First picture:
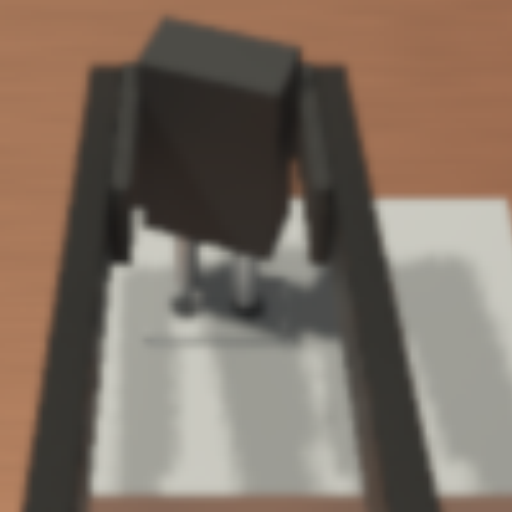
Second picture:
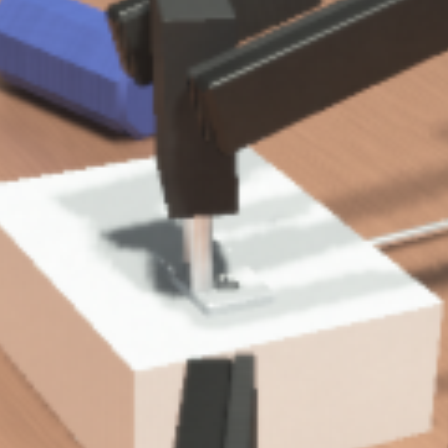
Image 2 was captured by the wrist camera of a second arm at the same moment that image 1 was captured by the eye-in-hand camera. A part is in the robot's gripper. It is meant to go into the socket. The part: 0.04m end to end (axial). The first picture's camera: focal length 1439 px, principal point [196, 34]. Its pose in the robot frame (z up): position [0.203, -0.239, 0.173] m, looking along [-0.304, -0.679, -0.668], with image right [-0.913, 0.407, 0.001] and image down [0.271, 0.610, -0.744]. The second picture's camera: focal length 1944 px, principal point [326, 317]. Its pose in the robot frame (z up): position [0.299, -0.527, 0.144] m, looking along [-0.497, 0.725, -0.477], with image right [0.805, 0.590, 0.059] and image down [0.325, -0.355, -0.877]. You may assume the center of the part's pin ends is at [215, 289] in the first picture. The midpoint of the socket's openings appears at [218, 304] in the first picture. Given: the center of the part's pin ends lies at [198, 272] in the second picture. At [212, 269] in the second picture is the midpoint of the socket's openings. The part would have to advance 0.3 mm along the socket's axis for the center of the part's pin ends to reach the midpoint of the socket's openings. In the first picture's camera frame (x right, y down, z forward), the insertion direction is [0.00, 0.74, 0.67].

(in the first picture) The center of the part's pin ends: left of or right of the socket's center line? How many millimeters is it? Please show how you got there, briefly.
Leading end at [215, 289], socket at [218, 304]
Gap along the axis ≈ 0.3 mm
Pushed straight in, it lands at [215, 290]
Its miss has a component of 3.2 px left
Scale that way ≈ 7.69 px/mm
Offset = 3.2 / 7.69 = 0.4 mm
Final answer: left, 0.4 mm
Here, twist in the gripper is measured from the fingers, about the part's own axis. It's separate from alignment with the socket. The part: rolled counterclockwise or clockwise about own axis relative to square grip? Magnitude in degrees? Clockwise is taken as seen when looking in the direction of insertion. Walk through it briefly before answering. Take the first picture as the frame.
Across its leading end, its midline runs from [176, 278] to [255, 300]
Square in the fingers, that would run from [173, 289] to [257, 289]
So it's rolled about 20° clockwise
Final answer: clockwise, 20°
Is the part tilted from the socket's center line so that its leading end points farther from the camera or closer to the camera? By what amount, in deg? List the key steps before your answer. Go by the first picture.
If it were straight, the part would be seen about 38° from end-on
It's seen about 41° from end-on
Its top leans 41 - 38 = 3° farther from the camera, so its leading end points closer to the camera
Final answer: closer, 3°
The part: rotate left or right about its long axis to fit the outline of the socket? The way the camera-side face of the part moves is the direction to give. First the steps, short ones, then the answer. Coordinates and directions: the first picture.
Across its leading end, its midline runs from [176, 278] to [255, 300]
Matched to the socket, that would run from [173, 289] to [257, 289]
So it's rolled about 20° left
Final answer: right
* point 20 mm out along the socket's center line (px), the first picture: [220, 201]
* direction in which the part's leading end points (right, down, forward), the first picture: [0.00, 0.78, 0.63]
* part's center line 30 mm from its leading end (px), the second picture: [193, 67]
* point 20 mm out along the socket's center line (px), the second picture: [216, 135]
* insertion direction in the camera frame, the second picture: [-0.06, 0.88, 0.48]
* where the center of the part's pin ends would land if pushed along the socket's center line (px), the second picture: [198, 274]
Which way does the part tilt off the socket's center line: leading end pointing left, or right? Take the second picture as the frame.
right
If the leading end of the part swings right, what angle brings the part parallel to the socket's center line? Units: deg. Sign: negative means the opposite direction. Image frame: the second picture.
-3
